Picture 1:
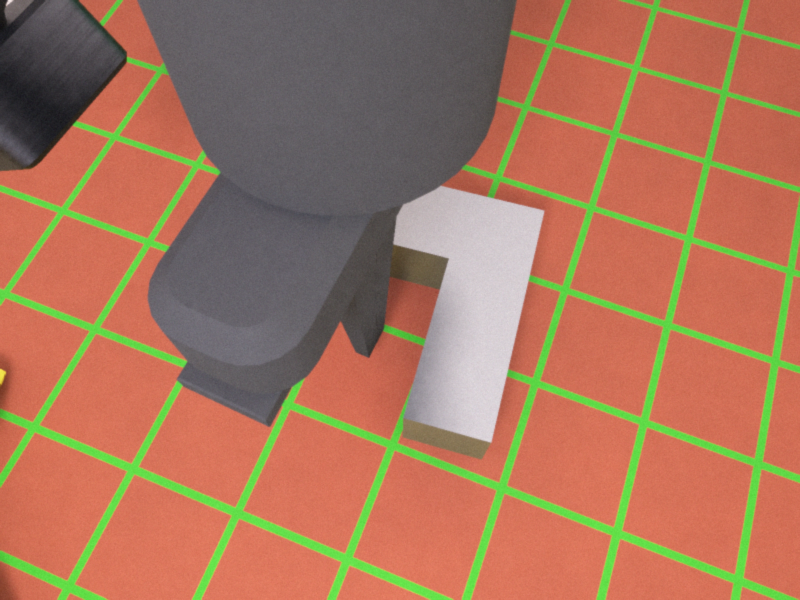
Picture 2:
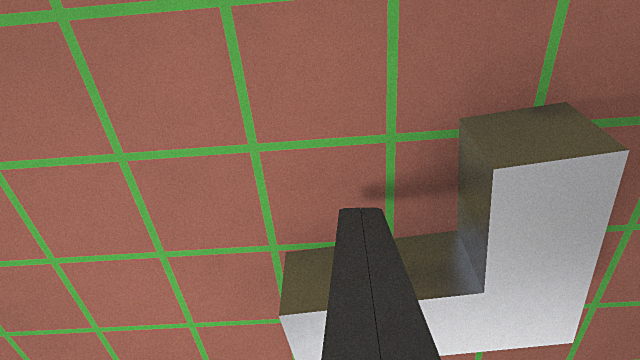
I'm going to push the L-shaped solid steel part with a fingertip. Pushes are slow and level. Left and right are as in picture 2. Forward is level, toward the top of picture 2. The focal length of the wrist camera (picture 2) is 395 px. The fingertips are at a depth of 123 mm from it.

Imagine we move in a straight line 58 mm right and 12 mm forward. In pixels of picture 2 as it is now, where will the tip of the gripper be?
(558, 181)

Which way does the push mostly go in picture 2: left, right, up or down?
right

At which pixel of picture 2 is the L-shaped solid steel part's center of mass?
(450, 267)

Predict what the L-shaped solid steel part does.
It slides, and turns clockwise by about 30° (seen from above).

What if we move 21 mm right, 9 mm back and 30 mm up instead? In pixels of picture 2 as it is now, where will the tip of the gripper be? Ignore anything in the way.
(447, 312)
